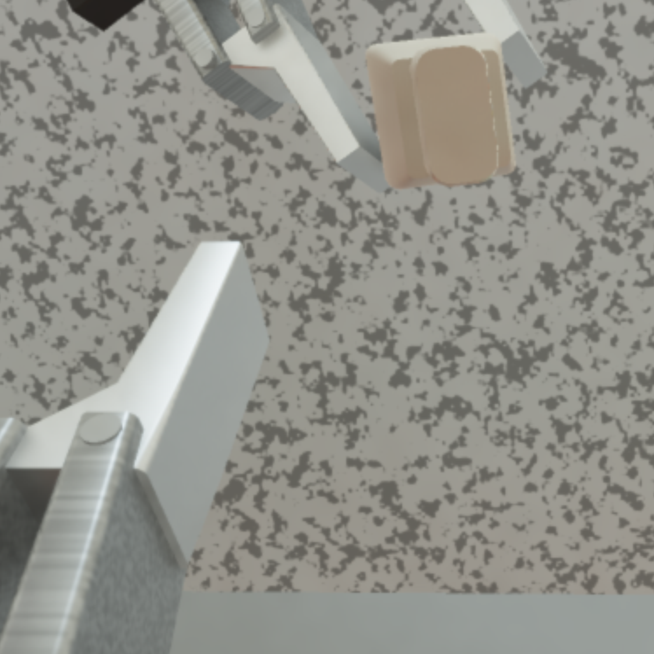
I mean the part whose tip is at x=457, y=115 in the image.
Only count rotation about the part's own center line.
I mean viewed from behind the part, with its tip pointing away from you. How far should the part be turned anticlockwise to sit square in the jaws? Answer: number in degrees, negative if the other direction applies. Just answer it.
-29

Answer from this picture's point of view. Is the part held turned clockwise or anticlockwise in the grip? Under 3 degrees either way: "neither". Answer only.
clockwise

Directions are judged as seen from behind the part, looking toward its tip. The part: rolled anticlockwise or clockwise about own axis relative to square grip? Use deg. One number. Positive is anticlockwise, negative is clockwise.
29
